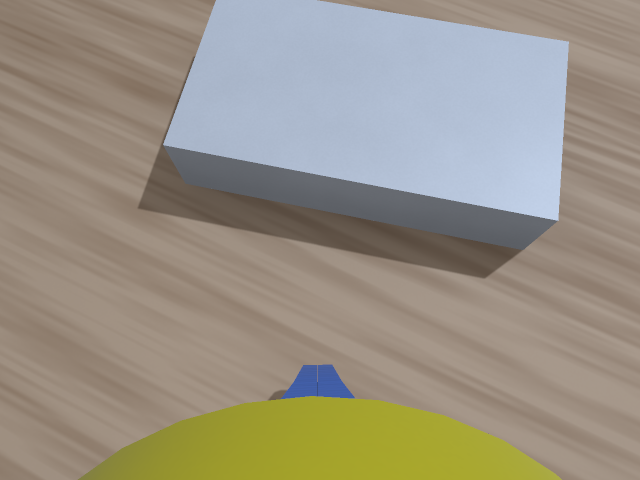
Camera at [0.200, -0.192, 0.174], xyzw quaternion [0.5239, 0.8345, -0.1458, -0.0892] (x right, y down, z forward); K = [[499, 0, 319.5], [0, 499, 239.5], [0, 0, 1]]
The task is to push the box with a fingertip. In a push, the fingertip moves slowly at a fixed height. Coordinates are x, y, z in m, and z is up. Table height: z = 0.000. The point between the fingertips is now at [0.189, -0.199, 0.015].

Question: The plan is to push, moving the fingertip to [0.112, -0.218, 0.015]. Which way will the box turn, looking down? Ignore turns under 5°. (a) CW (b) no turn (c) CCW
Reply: b
